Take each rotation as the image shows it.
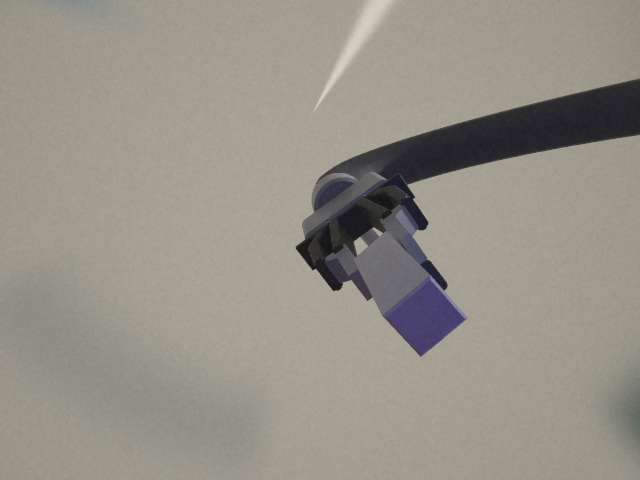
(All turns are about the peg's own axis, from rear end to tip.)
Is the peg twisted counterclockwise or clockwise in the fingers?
Counterclockwise
